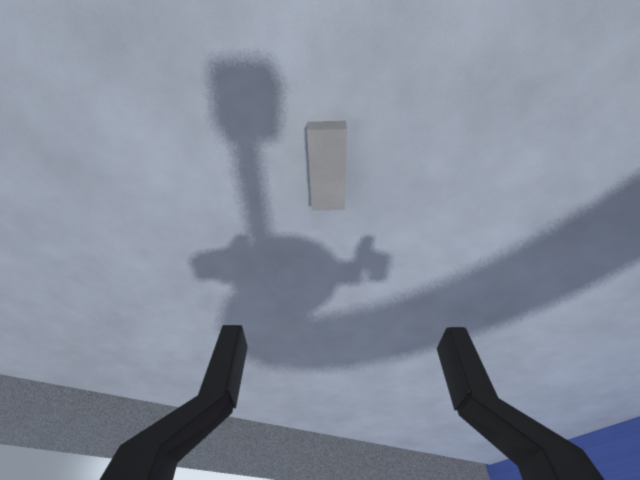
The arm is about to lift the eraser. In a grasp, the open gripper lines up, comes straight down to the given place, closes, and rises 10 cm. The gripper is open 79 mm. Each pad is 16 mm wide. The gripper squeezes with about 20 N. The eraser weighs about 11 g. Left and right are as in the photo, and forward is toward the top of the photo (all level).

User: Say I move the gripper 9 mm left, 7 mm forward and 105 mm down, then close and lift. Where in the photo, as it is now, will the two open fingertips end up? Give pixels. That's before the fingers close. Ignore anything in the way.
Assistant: (259, 182) and (384, 184)

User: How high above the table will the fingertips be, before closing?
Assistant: 5 mm

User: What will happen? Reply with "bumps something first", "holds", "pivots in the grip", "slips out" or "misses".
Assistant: holds
